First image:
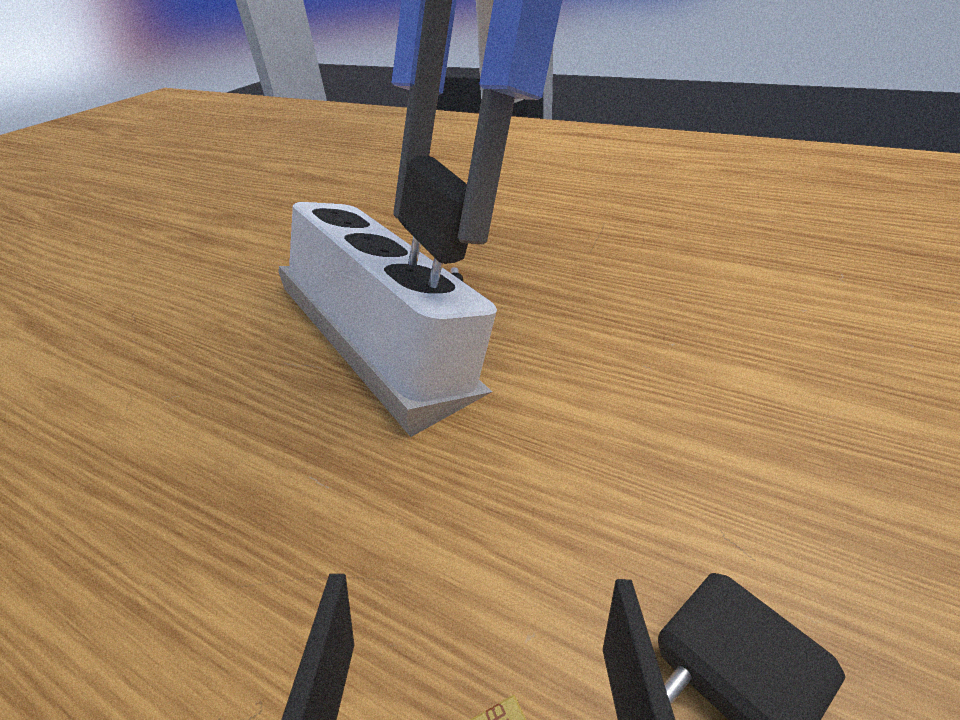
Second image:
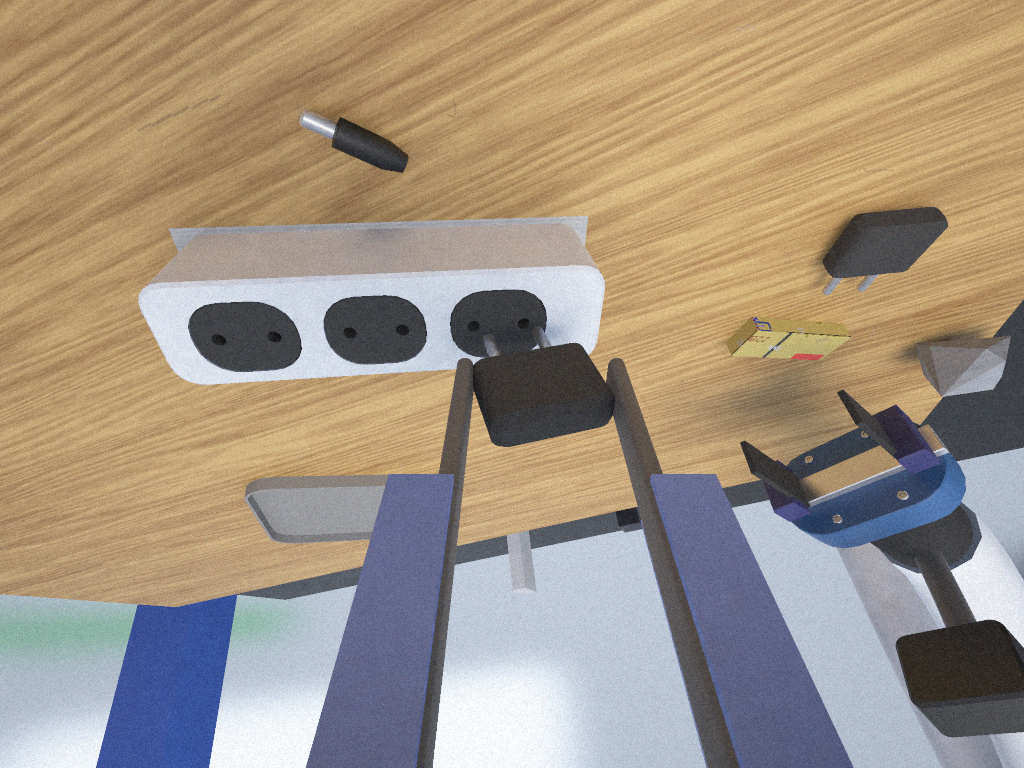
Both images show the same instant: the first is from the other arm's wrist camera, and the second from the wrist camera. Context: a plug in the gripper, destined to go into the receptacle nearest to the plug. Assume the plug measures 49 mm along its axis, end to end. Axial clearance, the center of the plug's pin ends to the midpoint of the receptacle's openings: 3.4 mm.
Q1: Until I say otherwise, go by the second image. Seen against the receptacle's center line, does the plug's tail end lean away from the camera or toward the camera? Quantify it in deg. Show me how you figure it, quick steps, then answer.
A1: If it were straight, the plug would be seen about 33° from end-on
It's seen about 40° from end-on
Its tail end leans 40 - 33 = 7° away from the camera, so its tip points toward the camera
Answer: Away, 7°
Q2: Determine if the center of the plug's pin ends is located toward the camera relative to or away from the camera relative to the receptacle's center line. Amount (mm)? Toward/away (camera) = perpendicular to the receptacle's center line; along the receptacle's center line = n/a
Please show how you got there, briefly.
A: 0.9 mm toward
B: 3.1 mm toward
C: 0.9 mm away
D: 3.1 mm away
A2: The second image: tip at (512, 333), receptacle at (499, 325)
The first image: tip at (422, 275), receptacle at (419, 277)
Let g be the gap along the axis, d the offset away from the second image's camera, and s the offset to the right in the second image
s ≈ 4.3 mm
In the second image it looks 4.3 mm out along the axis: 0.53 g + 0.85 d - 0.02 s = 4.3
In the first image it looks 1.4 mm out along the axis: 0.94 g - 0.24 d - 0.24 s = 1.4
Solving: g = 3.4 mm, d = 3.1 mm
Answer: D
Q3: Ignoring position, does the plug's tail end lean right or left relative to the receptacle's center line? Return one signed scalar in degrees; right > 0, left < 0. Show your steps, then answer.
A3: Tip at (512, 333)
30 mm back along its center line: (538, 386)
If it were straight, that would be at (524, 383)
The difference has a component of 13.2 px right
At about 3.02 px/mm, that's 13.2 / 3.02 = 4.4 mm
Its tail end leans asin(4.4 / 30) = 8° that way, so its tip points left
Answer: 8
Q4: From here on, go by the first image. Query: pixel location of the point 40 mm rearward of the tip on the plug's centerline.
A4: (439, 193)
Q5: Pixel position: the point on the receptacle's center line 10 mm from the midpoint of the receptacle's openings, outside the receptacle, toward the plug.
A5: (423, 257)
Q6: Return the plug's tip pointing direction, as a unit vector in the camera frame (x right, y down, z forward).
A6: [-0.25, 0.76, 0.60]
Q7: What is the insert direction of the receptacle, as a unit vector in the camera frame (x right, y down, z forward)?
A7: [-0.22, 0.86, 0.46]
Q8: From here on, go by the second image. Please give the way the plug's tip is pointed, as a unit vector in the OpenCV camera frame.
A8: [-0.28, -0.66, 0.70]
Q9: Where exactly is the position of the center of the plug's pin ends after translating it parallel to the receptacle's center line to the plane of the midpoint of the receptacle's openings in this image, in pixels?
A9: (511, 329)
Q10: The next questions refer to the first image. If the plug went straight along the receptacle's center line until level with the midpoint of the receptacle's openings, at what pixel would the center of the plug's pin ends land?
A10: (420, 281)
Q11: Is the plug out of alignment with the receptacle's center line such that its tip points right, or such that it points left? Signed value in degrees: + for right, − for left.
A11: -2
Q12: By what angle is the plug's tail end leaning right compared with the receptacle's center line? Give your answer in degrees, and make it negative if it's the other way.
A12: 2
